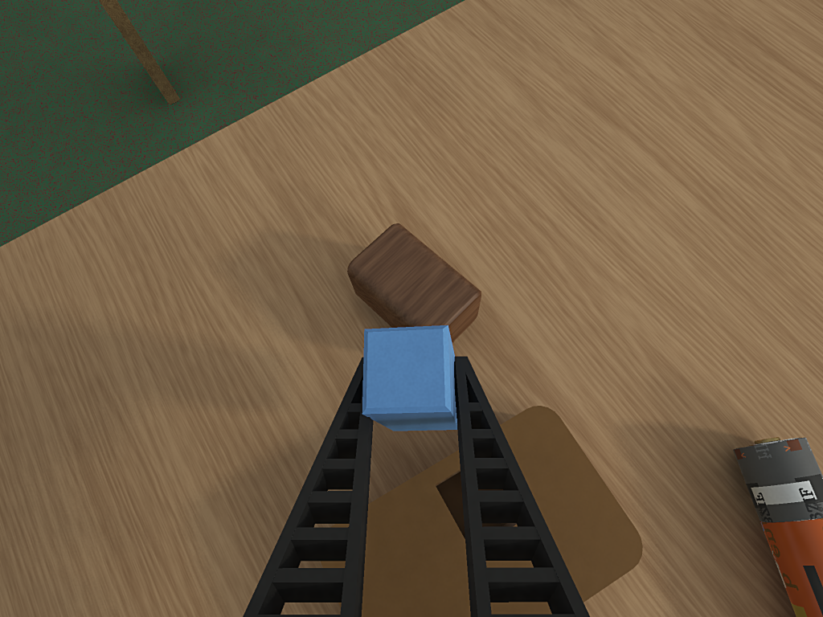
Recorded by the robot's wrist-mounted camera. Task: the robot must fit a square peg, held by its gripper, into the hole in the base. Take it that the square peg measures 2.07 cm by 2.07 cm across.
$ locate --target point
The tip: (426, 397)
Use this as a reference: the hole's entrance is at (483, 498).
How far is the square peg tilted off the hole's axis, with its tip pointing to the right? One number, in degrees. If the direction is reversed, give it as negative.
4.6

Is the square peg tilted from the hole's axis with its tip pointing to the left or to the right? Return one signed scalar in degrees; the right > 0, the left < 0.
4.6

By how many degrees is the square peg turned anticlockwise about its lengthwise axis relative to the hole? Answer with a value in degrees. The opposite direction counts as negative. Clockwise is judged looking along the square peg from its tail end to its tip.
-29.3

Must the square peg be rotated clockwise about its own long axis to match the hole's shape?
no

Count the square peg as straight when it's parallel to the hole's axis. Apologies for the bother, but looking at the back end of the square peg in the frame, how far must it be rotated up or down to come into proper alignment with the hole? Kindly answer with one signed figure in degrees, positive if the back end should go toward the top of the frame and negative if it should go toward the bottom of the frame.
+2.7°

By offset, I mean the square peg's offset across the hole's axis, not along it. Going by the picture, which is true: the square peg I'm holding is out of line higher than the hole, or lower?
higher
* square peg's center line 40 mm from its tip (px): (408, 372)
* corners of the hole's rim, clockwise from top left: (434, 484), (494, 448), (533, 513), (472, 552)
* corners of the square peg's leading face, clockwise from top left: (398, 370), (453, 368), (455, 426), (398, 427)
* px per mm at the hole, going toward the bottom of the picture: 3.5
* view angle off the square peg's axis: 10.6°
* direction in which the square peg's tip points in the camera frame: [0.13, 0.32, 0.94]
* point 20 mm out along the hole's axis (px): (489, 497)

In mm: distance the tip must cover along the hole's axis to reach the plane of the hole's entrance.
Can't tell exactly from nearly end-on: roughly 0 to 14 mm. A look from the side would settle it.
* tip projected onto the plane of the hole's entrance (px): (426, 400)
